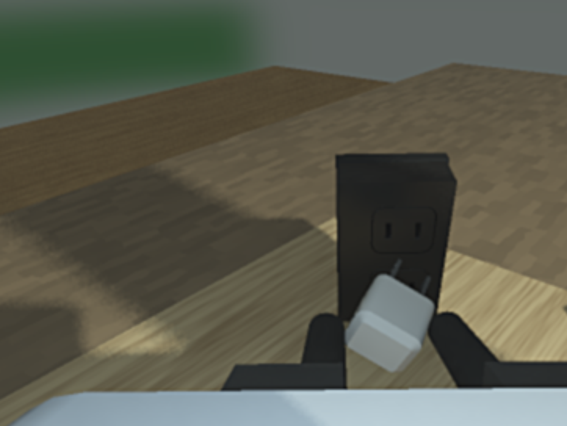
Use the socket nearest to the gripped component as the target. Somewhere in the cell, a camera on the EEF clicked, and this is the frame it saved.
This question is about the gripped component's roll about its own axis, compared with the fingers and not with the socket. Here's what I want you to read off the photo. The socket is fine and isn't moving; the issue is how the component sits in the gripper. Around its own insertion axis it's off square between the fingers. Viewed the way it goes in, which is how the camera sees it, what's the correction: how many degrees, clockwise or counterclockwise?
24 degrees counterclockwise

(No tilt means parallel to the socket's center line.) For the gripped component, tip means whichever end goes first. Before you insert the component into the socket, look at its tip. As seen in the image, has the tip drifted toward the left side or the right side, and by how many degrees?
The right side, 20 degrees

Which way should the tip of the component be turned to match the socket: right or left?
Left

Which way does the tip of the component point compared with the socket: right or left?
Right

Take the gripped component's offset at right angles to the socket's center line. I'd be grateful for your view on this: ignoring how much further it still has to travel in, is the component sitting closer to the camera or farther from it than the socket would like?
farther

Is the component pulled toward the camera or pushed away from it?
pushed

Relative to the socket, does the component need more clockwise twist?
No.

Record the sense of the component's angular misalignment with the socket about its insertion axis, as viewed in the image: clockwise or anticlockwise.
clockwise

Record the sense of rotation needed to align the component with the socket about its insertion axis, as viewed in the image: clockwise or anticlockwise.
anticlockwise
